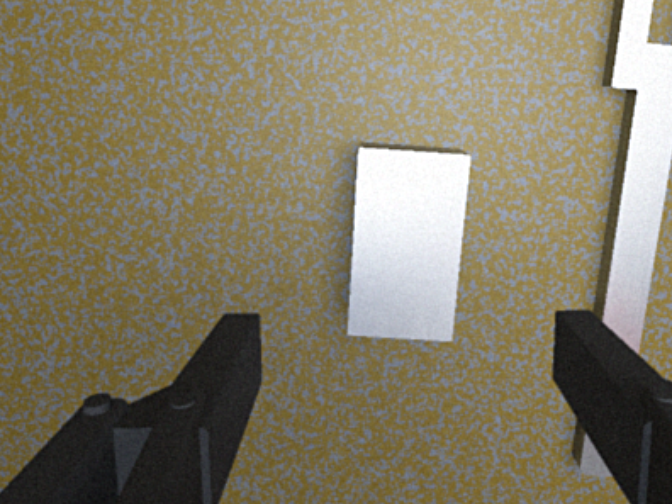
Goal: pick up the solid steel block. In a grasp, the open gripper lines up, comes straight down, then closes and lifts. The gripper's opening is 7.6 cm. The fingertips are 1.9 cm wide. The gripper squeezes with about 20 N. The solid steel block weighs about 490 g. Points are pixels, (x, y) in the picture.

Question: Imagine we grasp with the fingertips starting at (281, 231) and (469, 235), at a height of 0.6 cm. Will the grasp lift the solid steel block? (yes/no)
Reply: yes
